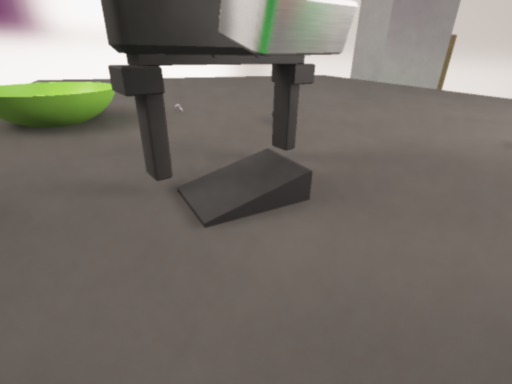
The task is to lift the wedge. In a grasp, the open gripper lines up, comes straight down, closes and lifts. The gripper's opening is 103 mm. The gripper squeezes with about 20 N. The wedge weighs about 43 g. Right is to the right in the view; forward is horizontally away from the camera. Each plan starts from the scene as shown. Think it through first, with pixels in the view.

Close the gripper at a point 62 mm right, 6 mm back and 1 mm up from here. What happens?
Open fingertips: (255, 176) and (348, 150)
Their height above the table: 11 mm
Way in: a finger hits the wedge at (261, 176).
Answer: A finger hits the wedge on the way in.

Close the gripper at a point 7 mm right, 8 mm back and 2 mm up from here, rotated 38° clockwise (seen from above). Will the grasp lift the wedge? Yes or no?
Open fingertips: (171, 159) and (304, 161)
Their height above the table: 12 mm
Way in: clear.
The fingers overlap it by 8 mm from their tips.
They meet a corner or a slope.
That's too steep for friction to hold.
Answer: No

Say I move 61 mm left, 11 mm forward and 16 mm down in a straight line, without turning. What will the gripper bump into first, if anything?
Path of the gripper's tip: (229, 159) to (160, 172)
Height above the table: 10 mm to -6 mm
After 40 mm, a finger hits the table at (121, 186).
Answer: The table

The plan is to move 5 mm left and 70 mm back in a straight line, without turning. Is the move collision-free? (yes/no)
Path of the gripper's tip: (229, 159) to (211, 199)
Height above the table: 10 mm to 10 mm
After 45 mm, a finger hits the wedge at (271, 149).
Answer: no
